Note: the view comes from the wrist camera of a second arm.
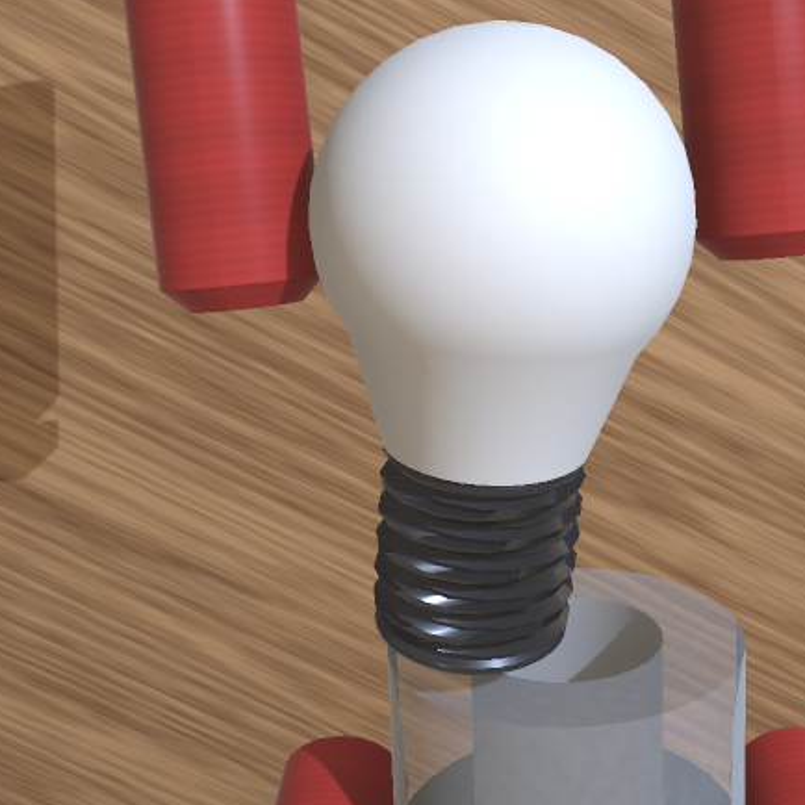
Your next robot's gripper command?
Swing the grasped light bulb's back end 6° left and 8° away from the camera, pivoting on its leading end. Shift the grasped light bulb 5.9 mm right and 4.2 mm away from the camera. Then slide it straight in.

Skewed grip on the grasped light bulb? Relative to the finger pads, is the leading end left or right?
Left
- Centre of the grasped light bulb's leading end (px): (470, 621)
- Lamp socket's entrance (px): (566, 636)
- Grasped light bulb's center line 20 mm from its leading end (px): (496, 307)
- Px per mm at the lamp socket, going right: 15.5
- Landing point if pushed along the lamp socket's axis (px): (472, 670)
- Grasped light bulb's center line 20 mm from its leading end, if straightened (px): (460, 295)
